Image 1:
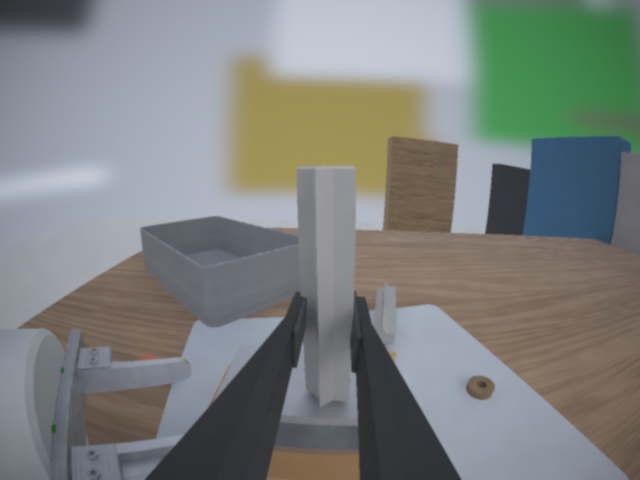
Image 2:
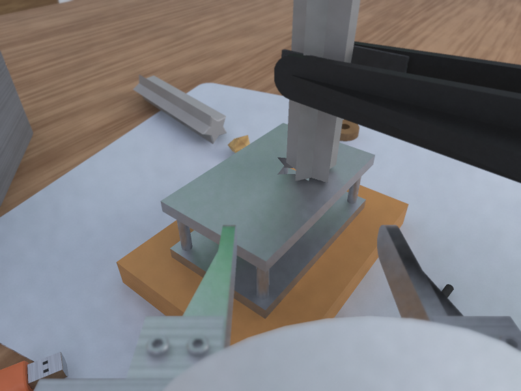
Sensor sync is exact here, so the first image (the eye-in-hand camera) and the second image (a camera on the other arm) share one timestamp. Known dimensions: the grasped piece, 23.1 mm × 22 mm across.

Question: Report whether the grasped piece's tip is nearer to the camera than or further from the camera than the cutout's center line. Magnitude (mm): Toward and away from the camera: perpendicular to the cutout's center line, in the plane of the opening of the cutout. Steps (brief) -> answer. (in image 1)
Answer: Image 1: tip at (329, 392), cutout at (329, 384)
Image 2: tip at (311, 169), cutout at (298, 166)
Let g be the gap along the axis, d the offset away from image 1's camera, and s the offset to the right in image 1
s ≈ 0.1 mm
In image 1 it looks -4.1 mm out along the axis: 0.73 g + 0.68 d = -4.1
In image 2 it looks 5.7 mm across the axis (right is positive): -0.83 d + 0.55 s = 5.7
Solving: g = 0.7 mm, d = -6.8 mm
Answer: 6.8 mm nearer
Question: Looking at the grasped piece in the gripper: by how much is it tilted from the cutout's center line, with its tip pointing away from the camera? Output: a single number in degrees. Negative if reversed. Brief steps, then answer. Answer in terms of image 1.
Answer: If it were straight, the grasped piece would be seen about 46° from end-on
It's seen about 44° from end-on
Its back end leans 46 - 44 = 2° nearer to the camera, so its tip points further from the camera
Answer: 2
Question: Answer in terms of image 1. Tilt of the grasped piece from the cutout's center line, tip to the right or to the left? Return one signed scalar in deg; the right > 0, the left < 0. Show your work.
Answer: Tip at (329, 392)
50 mm back along its center line: (329, 310)
If it were straight, that would be at (335, 309)
The difference has a component of 5.3 px to the left
At about 2.34 px/mm, that's 5.3 / 2.34 = 2.3 mm
Its back end leans asin(2.3 / 50) = 3° that way, so its tip points to the right
Answer: 3
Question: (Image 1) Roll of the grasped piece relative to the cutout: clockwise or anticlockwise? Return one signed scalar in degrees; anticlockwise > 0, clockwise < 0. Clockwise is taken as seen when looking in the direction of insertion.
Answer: 15
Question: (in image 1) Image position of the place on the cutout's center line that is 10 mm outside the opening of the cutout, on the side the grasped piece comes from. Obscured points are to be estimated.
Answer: (330, 371)
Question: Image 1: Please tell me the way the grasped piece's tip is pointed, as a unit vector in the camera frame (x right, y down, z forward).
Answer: [0.02, 0.96, 0.27]
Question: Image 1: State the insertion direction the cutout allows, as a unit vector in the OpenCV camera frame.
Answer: [-0.03, 0.97, 0.25]
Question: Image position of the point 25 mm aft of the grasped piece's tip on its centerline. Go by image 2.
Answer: (315, 122)
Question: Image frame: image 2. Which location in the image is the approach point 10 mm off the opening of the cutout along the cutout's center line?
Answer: (300, 147)
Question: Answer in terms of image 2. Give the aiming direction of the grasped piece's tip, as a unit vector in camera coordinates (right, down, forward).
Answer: [0.01, 0.76, 0.65]
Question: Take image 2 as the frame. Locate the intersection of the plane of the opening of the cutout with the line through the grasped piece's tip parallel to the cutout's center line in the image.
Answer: (310, 171)
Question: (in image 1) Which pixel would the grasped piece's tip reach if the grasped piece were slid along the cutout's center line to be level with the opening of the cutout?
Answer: (329, 393)
